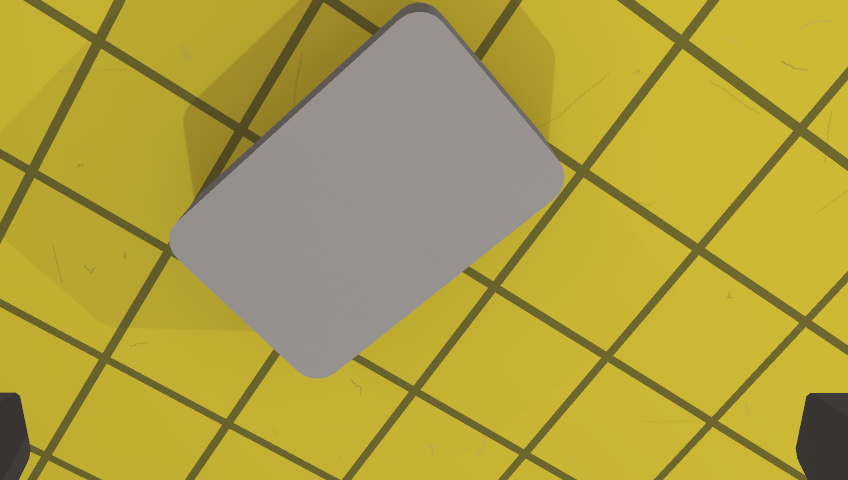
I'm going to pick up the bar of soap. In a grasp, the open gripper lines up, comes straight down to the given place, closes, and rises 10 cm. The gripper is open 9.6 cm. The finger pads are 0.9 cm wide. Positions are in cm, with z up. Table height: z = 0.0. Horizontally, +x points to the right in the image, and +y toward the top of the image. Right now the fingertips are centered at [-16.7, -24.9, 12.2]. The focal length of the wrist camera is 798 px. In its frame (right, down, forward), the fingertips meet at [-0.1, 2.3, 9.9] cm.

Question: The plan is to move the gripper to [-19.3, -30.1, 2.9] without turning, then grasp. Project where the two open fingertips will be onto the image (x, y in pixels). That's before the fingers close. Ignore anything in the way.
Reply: [125, 388] and [501, 388]

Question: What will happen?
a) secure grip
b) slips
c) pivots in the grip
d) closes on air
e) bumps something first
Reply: d

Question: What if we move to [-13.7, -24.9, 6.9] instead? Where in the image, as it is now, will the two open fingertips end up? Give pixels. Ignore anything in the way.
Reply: [321, 257] and [835, 258]
